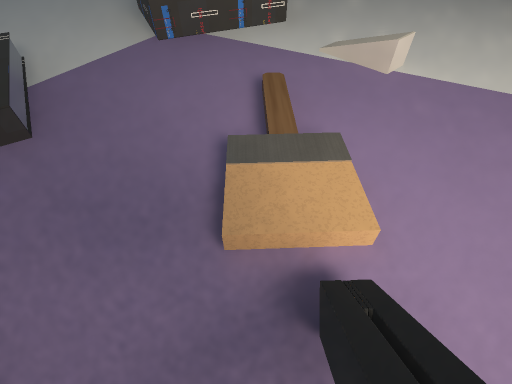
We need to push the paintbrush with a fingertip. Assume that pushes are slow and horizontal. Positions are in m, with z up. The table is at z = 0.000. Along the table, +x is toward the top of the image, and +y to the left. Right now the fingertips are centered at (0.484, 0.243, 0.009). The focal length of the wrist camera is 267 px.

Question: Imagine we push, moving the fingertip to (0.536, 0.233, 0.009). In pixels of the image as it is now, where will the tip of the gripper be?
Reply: (341, 198)

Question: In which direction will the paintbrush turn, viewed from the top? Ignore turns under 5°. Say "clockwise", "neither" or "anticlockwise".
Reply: anticlockwise

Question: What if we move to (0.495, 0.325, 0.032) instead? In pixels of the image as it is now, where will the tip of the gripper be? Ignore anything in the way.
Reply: (100, 246)
